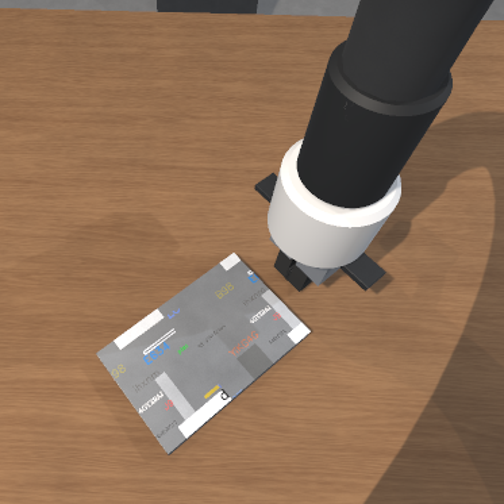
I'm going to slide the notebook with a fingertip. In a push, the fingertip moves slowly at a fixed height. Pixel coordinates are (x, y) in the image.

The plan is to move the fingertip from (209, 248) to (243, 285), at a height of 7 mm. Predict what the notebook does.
It slides, and turns clockwise by about 20° (seen from above).
